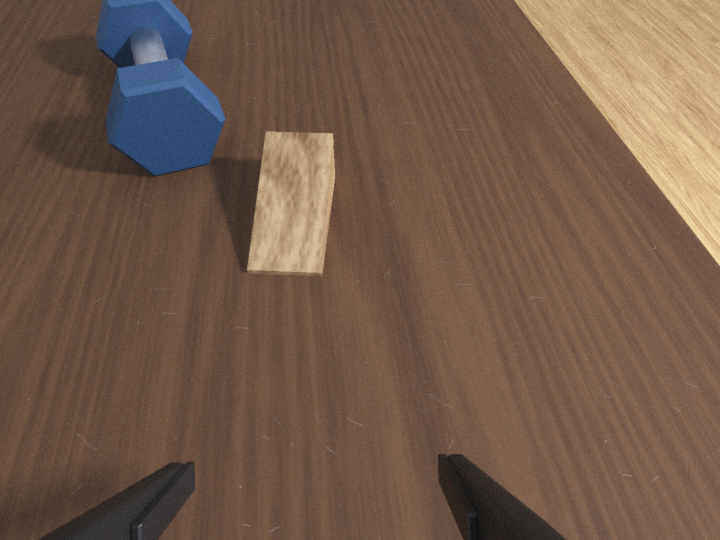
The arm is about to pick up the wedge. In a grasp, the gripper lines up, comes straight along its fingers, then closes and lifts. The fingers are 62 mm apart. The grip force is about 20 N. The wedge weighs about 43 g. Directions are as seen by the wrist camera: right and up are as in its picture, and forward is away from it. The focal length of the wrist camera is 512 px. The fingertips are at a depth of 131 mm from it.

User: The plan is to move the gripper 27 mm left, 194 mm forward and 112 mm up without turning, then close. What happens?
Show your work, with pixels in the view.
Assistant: Open fingertips: [251, 176] and [348, 174]
Their height above the table: 14 mm
Way in: clear.
The fingers overlap it by 16 mm from their tips.
Width at the pads: 42 mm
Once gripped, the pads press on it about 5° from head-on.
Weight: about 43 g
Center of mass: [296, 193]
The pads can hold that.
Answer: It's held firmly, and lifts cleanly.
